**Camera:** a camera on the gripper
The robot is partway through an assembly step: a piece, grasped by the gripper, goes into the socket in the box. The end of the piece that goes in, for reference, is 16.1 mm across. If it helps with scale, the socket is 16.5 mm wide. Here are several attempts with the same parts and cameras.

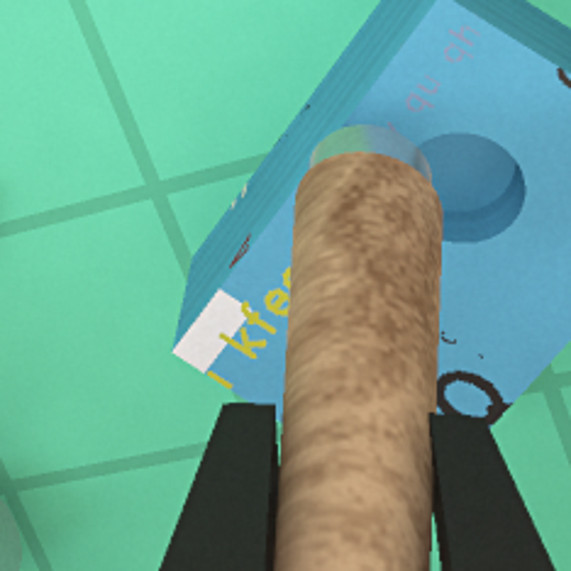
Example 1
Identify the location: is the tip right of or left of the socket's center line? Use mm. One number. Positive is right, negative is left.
-12
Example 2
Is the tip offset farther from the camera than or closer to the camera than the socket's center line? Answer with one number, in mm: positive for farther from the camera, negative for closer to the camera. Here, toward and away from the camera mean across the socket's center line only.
-4
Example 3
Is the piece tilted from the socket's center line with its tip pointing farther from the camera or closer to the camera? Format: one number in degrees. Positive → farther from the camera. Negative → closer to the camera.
-8.5
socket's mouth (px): (461, 188)

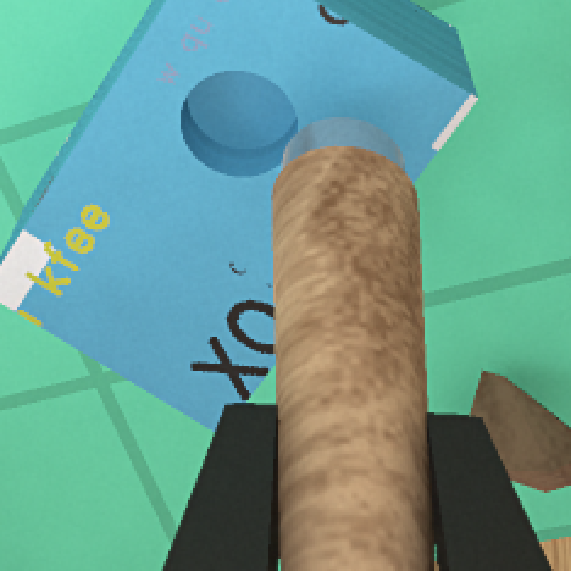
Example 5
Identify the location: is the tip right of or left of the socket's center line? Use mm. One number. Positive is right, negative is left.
14
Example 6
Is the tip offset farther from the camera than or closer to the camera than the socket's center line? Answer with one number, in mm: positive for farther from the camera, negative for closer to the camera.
2
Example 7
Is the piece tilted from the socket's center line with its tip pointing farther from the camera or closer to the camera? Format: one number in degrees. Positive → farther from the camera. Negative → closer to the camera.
-9.9
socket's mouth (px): (238, 124)

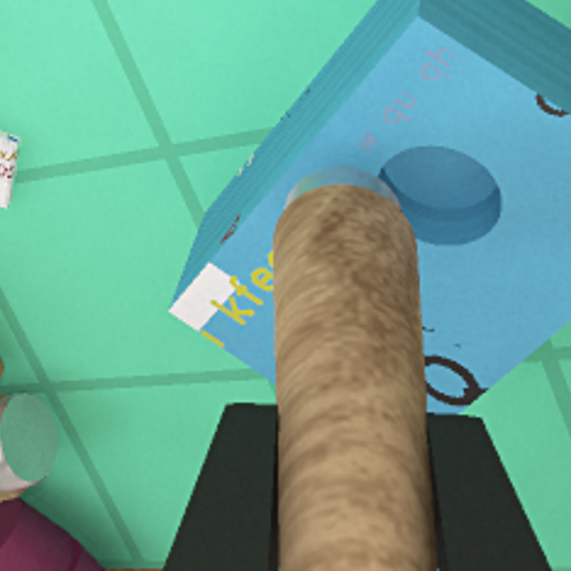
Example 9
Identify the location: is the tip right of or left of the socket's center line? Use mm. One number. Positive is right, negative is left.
-12
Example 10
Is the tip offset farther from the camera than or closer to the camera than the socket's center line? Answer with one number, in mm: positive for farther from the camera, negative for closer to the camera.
4
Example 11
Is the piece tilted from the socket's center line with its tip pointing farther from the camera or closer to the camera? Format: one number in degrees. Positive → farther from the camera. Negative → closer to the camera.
10.4
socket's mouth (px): (437, 196)
